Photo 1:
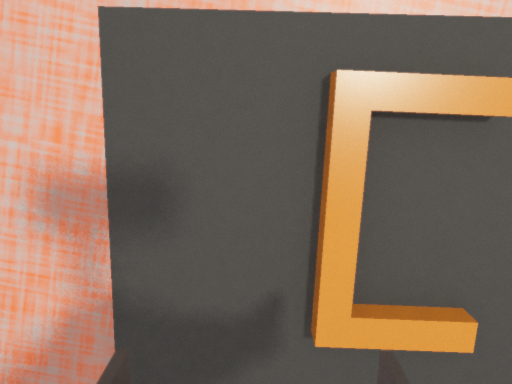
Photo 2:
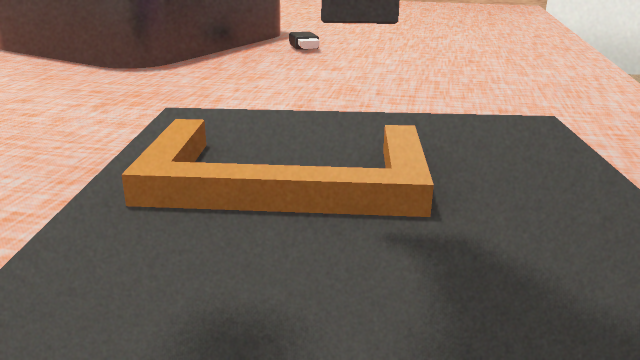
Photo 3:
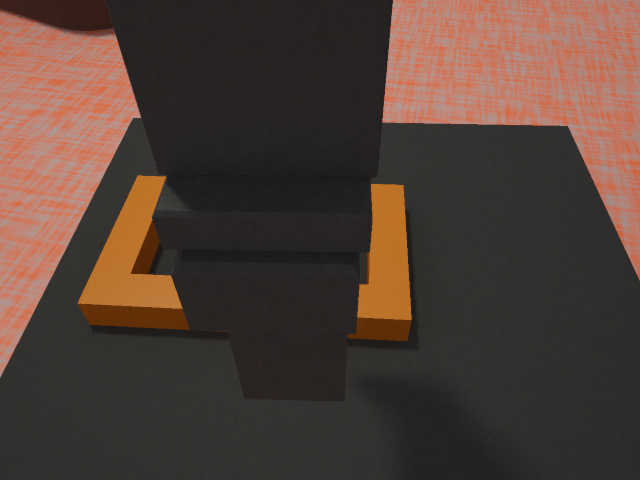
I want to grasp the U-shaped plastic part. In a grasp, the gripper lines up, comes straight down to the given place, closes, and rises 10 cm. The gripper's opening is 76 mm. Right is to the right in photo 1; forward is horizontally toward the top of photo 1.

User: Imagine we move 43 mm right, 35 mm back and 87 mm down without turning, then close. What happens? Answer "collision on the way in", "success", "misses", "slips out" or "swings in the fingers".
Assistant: collision on the way in

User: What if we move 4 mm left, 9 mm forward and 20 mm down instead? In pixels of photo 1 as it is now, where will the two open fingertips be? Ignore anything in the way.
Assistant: (136, 318) and (351, 319)
